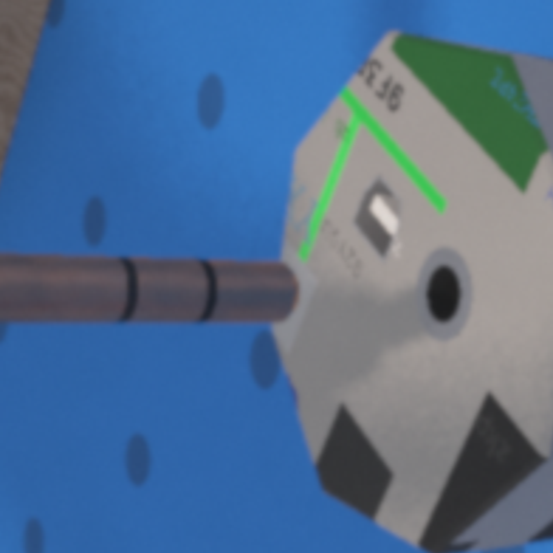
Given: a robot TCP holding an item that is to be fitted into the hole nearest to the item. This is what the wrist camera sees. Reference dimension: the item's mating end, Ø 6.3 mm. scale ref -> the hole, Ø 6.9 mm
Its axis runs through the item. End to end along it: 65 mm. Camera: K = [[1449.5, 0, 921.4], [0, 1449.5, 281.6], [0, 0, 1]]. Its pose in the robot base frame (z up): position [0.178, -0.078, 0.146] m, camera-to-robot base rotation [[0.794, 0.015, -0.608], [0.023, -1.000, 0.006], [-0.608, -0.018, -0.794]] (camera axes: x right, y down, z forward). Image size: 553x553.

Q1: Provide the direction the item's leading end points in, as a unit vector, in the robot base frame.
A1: [0.01, 0.00, -1.00]

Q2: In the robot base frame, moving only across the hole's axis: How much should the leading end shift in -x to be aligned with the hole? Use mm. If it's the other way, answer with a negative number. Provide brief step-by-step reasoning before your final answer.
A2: Move down in the image ≈ 0.0 mm, along [0.01, -1.00, 0.00]
Move away from the camera ≈ 5.1 mm, along [-1.00, -0.01, 0.00]
x: 0.0 × 0.01 + 5.1 × -1.0 = -5.1 mm
So: 5.1

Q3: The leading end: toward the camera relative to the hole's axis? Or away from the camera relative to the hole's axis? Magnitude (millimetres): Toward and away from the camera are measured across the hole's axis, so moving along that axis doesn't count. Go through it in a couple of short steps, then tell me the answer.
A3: Leading end at [288, 292], hole at [443, 294]
Gap along the axis ≈ 22.2 mm
Pushed straight in, it lands at [469, 294]
Its miss has a component of 25.8 px toward the camera
Scale that way ≈ 5.07 px/mm
Offset = 25.8 / 5.07 = 5.1 mm
So: Toward, 5.1 mm

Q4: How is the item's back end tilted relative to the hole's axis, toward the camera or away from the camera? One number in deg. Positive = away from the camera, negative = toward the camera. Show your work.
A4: If it were straight, the item would be seen about 61° from end-on
It's seen about 62° from end-on
Its back end leans 62 - 61 = 1° away from the camera, so its leading end points toward the camera
So: 1

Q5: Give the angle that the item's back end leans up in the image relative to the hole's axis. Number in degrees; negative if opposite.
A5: 0
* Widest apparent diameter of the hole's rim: 58 px
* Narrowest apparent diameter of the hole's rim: 34 px
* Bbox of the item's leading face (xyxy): [277, 271, 299, 313]
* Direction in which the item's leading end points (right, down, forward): [0.62, 0.02, 0.79]
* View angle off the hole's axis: 56 degrees
